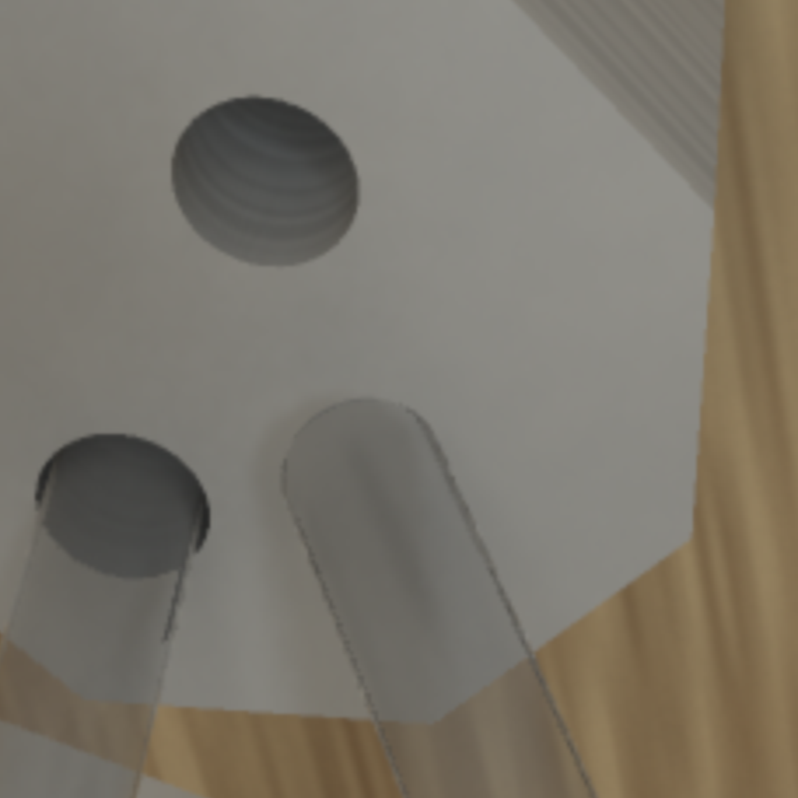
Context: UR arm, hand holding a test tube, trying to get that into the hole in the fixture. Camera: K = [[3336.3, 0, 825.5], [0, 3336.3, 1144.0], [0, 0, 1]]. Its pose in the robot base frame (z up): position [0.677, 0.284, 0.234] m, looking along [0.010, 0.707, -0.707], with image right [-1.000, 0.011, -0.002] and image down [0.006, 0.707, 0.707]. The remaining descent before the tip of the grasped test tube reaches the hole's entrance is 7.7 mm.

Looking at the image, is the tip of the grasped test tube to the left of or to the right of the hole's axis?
Right

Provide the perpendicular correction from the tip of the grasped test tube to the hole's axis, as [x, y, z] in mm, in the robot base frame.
[4.7, -14.2, 0.0]

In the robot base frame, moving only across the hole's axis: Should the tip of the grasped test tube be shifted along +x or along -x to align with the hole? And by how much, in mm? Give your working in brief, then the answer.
Move right ≈ -8.6 mm, along [-0.96, 0.29, 0.00]
Move to the far side ≈ -12.2 mm, along [0.29, 0.96, 0.00]
x: -8.6 × -0.96 + -12.2 × 0.29 = 4.7 mm
=> +x, 4.7 mm

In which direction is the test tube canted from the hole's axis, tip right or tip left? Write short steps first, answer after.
Tip at (357, 459)
30 mm back along its center line: (493, 781)
If it were straight, that would be at (300, 770)
The difference has a component of 191.4 px right
At about 18.43 px/mm, that's 191.4 / 18.43 = 10.4 mm
Its rear end leans asin(10.4 / 30) = 20° that way, so its tip points left
=> Left

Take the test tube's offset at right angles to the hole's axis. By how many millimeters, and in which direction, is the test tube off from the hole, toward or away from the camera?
12.2 mm away from the camera

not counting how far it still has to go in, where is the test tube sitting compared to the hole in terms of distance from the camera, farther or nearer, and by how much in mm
farther, 12.2 mm
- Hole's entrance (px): (265, 183)
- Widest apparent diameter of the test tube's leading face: 147 px
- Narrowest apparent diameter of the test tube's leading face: 117 px
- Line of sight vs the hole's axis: 30°
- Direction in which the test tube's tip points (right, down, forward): [-0.34, -0.72, 0.61]
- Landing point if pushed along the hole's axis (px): (369, 390)
